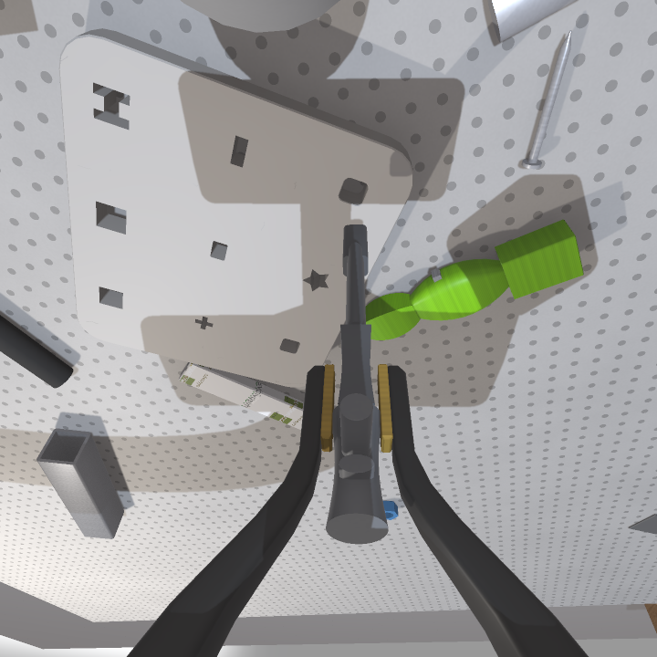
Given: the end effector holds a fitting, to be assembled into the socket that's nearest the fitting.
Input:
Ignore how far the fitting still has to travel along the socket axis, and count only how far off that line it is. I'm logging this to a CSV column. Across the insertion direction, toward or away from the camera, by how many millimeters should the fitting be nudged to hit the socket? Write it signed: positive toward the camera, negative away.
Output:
6.7

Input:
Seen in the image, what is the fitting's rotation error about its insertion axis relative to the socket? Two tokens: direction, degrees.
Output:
anticlockwise 21.9
